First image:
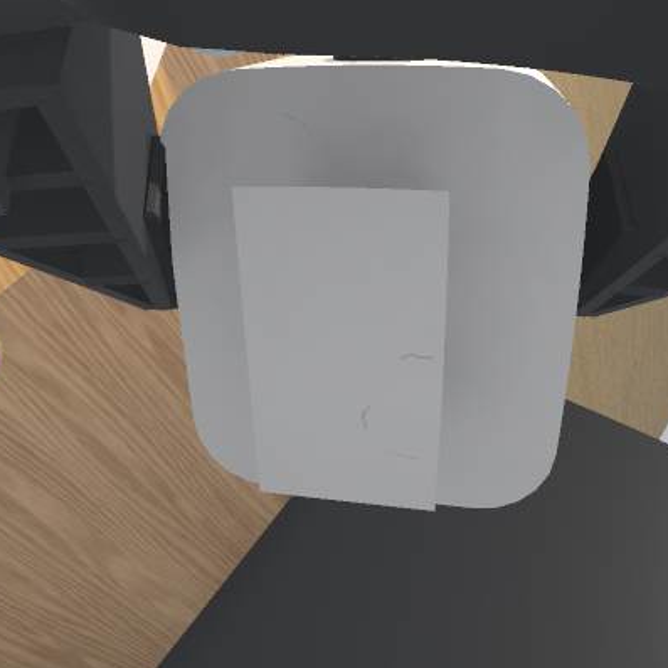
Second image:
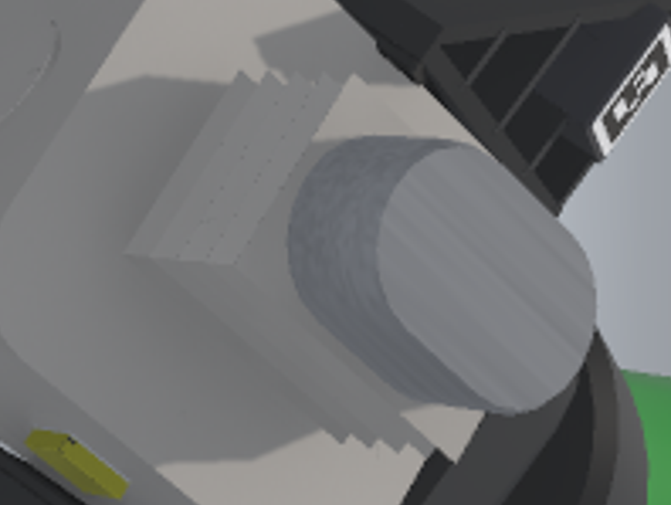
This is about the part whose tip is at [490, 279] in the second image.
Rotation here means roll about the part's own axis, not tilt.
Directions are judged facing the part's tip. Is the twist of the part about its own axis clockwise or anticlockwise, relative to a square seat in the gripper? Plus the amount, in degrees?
clockwise, 3 degrees

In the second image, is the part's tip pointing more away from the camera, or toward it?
toward

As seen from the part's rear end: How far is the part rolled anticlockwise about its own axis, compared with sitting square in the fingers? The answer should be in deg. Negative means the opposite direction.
+3
